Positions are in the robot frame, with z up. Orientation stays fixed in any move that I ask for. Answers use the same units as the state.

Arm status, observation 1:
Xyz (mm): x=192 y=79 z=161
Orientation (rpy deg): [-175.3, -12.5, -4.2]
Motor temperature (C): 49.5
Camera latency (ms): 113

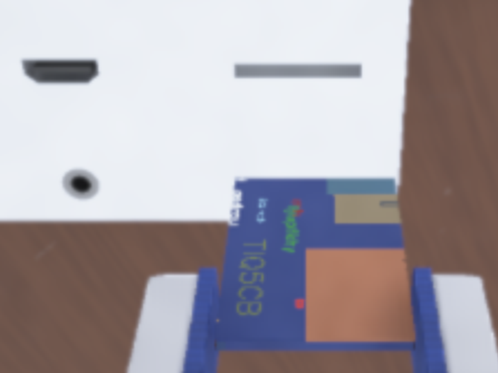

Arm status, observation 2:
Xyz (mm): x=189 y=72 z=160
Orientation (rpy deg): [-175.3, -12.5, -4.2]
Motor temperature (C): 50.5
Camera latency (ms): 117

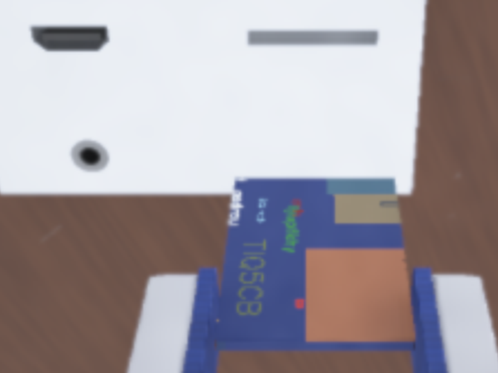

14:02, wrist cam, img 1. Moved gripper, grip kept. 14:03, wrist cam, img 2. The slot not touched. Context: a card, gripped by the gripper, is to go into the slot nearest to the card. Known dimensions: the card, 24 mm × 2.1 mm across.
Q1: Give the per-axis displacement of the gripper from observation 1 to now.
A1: x=-3 y=-7 z=-1

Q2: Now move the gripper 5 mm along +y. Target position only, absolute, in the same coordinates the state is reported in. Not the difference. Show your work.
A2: Now at x=189 y=72 z=160
Move by x=0 y=5 z=0
x: 189 + 0 = 189
y: 72 + 5 = 77
z: 160 + 0 = 160
Final answer: x=189 y=77 z=160
